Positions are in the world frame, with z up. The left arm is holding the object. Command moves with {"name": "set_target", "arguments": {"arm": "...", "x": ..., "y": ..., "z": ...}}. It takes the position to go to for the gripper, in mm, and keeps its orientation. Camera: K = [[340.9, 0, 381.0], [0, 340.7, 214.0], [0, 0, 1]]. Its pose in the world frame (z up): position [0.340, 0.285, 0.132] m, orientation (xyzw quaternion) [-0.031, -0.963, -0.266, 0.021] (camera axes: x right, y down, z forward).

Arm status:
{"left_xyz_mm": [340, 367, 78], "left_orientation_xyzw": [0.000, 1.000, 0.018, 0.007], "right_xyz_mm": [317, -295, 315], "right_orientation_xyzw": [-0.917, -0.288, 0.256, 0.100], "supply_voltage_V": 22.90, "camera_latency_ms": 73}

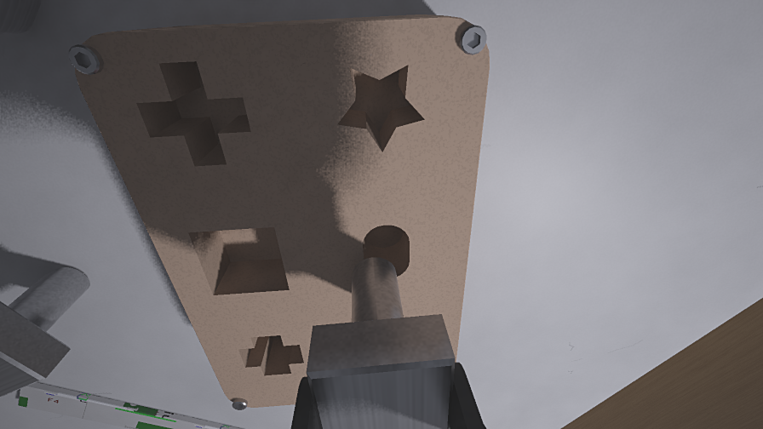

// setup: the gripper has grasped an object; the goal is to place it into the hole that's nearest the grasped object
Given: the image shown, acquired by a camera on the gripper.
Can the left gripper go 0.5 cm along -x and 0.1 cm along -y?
{"name": "set_target", "arguments": {"arm": "left", "x": 335, "y": 366, "z": 78}}
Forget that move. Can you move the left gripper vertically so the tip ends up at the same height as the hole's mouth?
{"name": "set_target", "arguments": {"arm": "left", "x": 340, "y": 367, "z": 76}}
